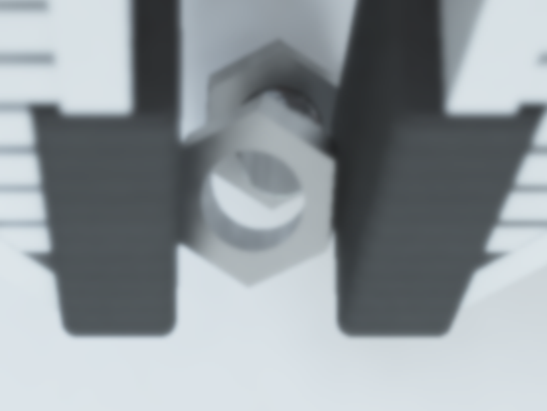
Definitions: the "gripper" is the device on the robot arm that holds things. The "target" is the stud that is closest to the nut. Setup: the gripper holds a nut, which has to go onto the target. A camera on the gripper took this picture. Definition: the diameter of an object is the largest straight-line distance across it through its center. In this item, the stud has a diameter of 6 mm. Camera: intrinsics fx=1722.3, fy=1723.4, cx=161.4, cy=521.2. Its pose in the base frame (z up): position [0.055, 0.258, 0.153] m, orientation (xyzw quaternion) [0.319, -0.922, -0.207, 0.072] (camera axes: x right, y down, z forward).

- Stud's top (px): [283, 155]
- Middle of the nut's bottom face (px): [261, 180]
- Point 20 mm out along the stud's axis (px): [306, 240]
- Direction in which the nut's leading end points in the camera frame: [0.16, -0.43, 0.89]
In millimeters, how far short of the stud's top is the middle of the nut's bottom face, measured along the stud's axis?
Unclear when looking along the axis: probably 1 to 13 mm. A look from the side would help.
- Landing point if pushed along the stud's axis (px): [258, 164]
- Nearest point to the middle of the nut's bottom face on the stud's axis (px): [287, 170]
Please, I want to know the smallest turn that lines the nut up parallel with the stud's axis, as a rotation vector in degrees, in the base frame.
[6, -7, 0]
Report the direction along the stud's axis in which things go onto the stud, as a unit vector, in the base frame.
[0.00, 0.00, -1.00]
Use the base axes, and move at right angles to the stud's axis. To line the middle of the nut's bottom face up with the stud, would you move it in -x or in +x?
-x
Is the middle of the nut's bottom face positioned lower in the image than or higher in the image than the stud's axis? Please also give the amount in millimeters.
0.6 mm lower
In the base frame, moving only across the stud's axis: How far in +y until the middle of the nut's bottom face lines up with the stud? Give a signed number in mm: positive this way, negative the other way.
-1.5
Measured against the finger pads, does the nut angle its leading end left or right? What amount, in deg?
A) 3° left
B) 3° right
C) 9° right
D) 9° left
C
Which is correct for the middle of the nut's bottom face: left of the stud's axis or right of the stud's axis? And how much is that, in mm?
1.6 mm left
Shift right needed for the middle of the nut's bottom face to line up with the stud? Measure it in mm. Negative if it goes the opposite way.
1.6
